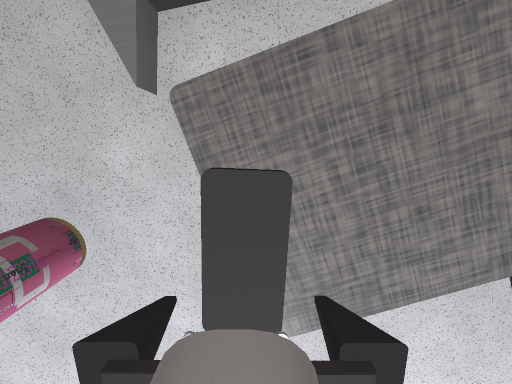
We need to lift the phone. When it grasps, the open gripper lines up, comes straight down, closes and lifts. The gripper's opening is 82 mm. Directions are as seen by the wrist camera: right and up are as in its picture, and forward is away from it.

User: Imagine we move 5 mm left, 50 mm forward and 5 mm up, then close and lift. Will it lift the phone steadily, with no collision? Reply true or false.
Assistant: false

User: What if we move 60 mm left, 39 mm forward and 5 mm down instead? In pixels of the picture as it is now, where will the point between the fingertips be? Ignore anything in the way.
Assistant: (168, 282)

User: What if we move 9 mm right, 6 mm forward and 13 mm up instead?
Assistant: (259, 273)

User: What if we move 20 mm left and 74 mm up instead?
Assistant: (211, 173)

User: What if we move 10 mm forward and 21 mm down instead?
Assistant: (245, 324)

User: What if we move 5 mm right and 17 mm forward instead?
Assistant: (253, 287)

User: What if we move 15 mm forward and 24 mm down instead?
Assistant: (246, 324)

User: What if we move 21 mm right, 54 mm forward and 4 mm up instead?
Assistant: (274, 264)
